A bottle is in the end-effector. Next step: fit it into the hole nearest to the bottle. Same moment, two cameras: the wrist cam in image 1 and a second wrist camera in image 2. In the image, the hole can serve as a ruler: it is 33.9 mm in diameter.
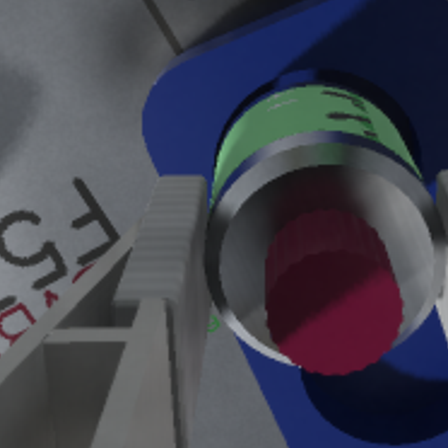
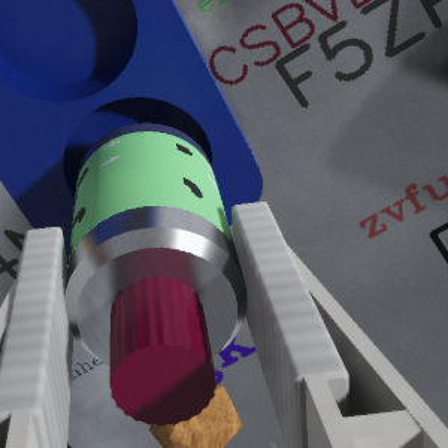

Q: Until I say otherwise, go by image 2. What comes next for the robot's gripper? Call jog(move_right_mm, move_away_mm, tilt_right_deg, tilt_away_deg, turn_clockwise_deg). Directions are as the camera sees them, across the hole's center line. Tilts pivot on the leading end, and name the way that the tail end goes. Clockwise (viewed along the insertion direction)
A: jog(-1.3, -1.4, 0, 0, 0)
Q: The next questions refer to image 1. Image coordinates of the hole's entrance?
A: x=317, y=171
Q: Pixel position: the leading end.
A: x=311, y=170
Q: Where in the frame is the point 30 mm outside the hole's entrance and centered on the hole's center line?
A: x=329, y=243
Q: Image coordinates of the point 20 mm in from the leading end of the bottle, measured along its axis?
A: x=318, y=216
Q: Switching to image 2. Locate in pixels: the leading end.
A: x=144, y=178
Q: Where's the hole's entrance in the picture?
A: x=137, y=165
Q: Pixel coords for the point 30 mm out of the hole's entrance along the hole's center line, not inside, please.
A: x=145, y=262
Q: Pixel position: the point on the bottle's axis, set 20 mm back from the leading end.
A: x=150, y=241
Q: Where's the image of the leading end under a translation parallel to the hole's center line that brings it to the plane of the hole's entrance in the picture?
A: x=143, y=169
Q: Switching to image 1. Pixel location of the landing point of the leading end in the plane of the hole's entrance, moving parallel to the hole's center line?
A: x=310, y=163
